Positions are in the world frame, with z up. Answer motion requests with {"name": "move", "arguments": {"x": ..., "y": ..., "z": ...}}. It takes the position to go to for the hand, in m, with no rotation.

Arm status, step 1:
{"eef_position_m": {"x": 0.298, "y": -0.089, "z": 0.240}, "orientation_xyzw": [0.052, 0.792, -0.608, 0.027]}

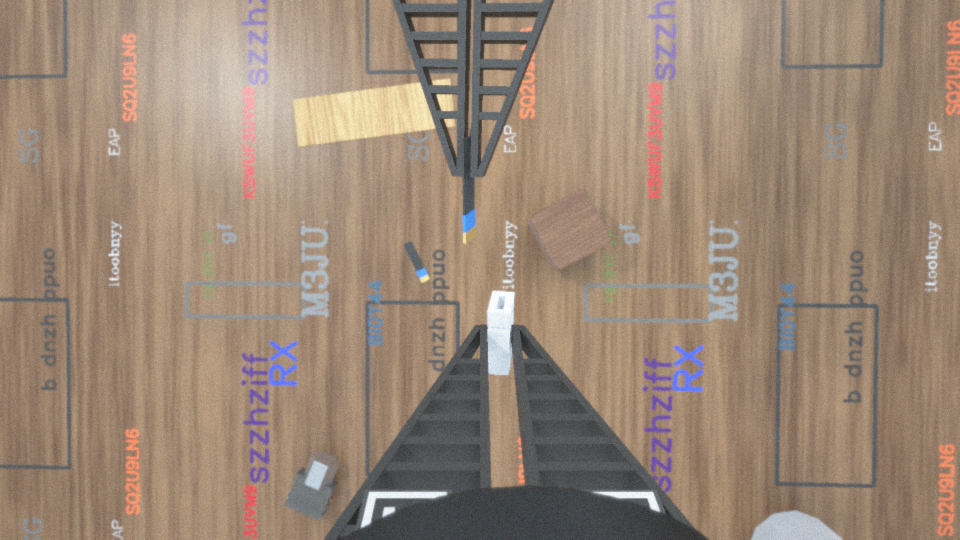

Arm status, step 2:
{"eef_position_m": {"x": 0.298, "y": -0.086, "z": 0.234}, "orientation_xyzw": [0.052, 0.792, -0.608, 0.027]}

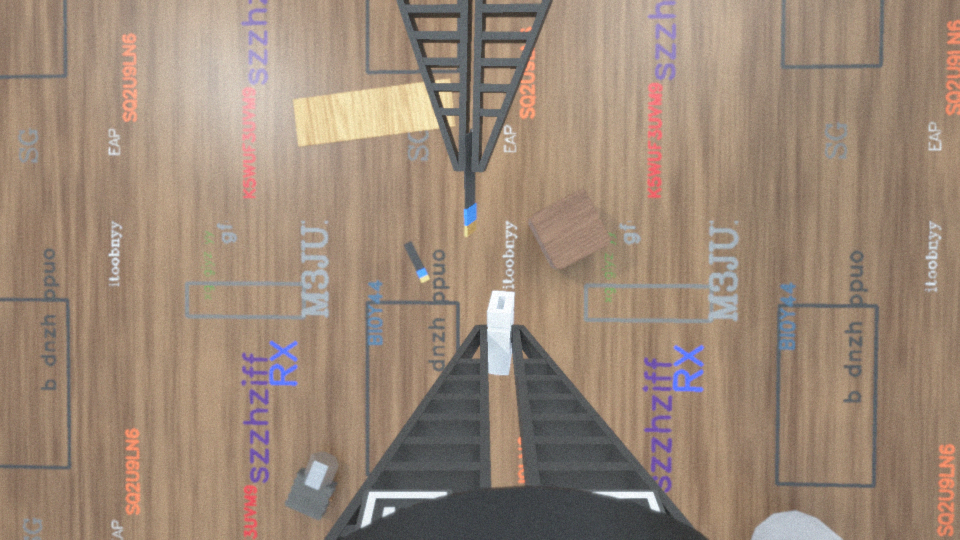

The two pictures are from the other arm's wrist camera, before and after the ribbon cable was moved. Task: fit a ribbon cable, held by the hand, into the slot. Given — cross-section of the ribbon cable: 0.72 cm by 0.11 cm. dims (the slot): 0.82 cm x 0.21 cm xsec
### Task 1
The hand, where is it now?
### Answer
{"x": 0.298, "y": -0.086, "z": 0.234}
